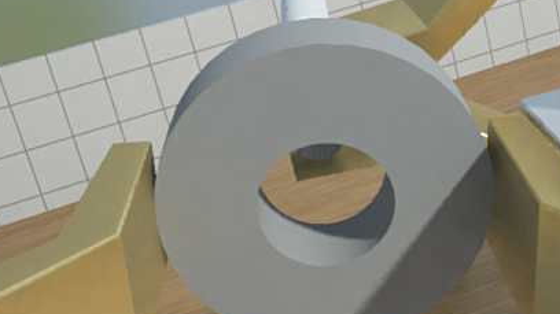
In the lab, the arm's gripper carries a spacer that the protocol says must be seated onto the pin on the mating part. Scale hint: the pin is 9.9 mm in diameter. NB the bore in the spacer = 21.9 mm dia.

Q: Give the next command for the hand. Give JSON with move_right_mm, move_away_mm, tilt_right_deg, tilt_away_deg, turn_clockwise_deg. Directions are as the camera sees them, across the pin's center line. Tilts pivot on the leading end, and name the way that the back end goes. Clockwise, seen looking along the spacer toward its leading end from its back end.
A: {"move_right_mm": 0.0, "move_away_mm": -1.4, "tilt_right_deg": 0, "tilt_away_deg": 0, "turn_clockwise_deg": 0}
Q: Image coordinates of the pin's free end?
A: (318, 135)
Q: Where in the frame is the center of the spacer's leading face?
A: (321, 168)
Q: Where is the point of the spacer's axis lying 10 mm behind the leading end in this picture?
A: (324, 195)
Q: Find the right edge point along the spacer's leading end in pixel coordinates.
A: (476, 150)
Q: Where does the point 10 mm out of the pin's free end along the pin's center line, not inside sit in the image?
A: (320, 159)
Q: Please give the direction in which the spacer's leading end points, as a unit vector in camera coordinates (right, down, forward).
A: [-0.06, -0.42, 0.90]
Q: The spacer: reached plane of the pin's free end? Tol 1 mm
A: no
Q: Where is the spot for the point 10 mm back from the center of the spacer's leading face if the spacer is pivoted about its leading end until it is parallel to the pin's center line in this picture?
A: (324, 195)
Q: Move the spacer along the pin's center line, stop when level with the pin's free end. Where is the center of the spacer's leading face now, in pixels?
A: (318, 142)
